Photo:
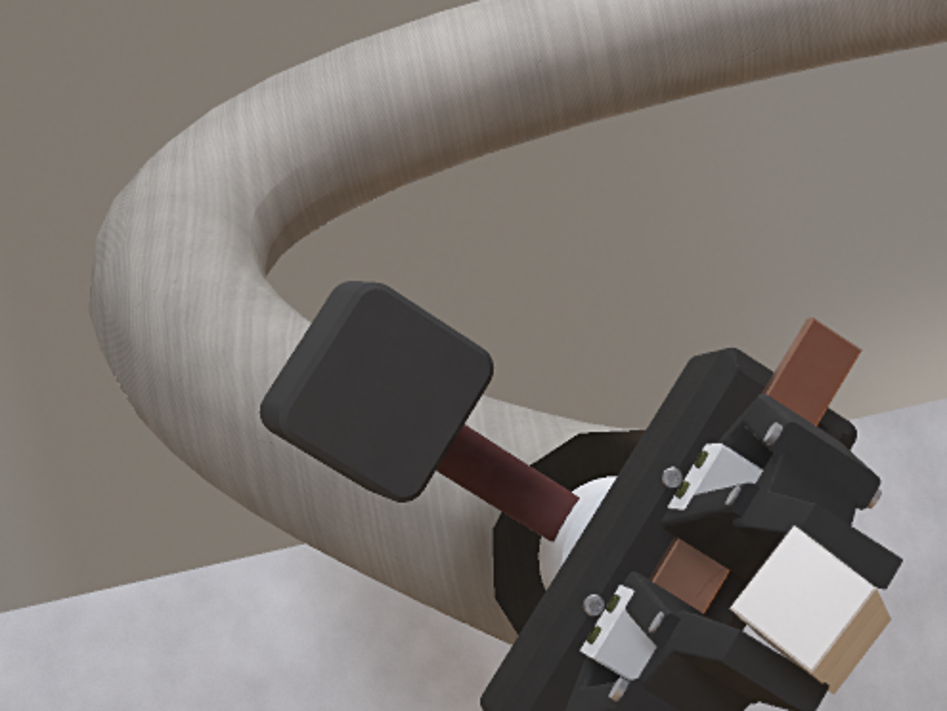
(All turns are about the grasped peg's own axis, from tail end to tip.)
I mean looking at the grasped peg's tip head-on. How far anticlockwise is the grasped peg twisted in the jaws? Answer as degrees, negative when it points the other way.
-7
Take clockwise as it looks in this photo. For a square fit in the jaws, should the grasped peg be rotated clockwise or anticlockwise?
anticlockwise
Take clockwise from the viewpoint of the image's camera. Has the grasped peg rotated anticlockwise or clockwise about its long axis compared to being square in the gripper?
clockwise
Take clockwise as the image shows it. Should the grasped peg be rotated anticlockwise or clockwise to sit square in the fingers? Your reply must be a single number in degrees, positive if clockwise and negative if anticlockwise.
-7
